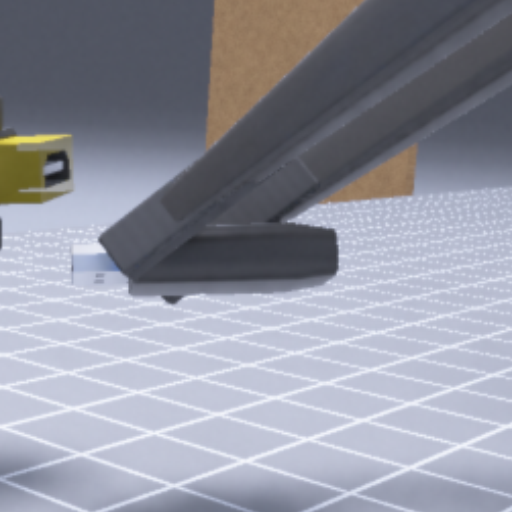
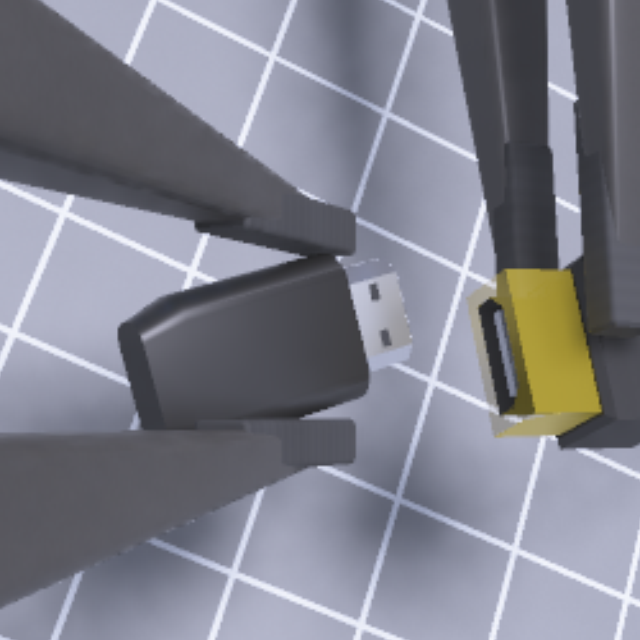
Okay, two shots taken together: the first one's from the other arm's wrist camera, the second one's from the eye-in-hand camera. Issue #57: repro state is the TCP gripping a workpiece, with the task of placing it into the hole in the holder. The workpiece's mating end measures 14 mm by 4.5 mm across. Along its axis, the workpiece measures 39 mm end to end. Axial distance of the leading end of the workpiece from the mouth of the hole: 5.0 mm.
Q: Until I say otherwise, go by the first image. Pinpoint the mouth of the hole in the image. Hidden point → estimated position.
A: (57, 168)
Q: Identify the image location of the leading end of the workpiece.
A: (71, 264)
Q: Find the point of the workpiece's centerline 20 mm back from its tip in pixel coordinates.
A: (202, 261)
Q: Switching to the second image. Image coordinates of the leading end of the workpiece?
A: (396, 308)
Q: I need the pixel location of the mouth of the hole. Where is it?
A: (499, 353)
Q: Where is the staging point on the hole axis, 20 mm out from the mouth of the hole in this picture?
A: (360, 352)
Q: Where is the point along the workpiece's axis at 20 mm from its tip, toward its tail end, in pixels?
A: (271, 346)
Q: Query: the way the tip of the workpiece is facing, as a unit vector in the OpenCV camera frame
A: [0.81, -0.29, 0.50]
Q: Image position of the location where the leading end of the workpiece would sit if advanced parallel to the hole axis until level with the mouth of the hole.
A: (428, 309)
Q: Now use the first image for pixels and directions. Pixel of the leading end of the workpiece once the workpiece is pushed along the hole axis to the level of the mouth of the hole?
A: (39, 264)
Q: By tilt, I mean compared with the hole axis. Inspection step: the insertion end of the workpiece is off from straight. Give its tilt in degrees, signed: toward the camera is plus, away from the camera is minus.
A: 16°
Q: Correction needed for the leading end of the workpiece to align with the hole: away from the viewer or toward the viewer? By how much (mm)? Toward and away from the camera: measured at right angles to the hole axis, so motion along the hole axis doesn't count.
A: 10 mm away
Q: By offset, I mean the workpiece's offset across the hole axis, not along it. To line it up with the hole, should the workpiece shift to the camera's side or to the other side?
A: the other side
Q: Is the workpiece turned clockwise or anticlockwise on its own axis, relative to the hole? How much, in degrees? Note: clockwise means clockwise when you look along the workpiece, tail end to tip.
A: 19° clockwise
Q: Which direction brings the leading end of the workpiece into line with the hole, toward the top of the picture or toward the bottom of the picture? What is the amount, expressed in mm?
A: 15 mm up
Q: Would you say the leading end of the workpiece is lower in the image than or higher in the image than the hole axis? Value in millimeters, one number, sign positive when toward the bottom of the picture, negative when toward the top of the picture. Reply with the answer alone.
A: 15
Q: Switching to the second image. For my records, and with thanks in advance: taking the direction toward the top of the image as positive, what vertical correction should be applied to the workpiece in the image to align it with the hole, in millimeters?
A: -6 mm
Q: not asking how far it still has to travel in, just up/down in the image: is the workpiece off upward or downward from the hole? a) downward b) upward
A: b
